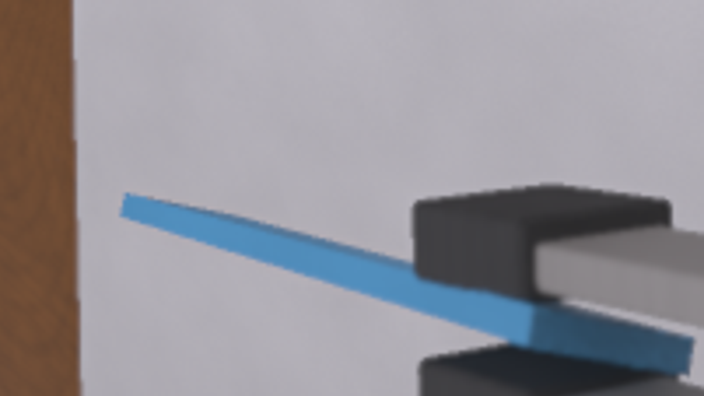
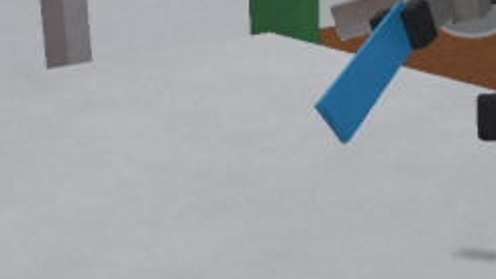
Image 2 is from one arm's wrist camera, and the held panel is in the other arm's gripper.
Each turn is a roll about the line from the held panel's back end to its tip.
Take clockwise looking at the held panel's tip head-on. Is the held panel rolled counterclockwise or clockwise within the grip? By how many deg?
Counterclockwise, 16°
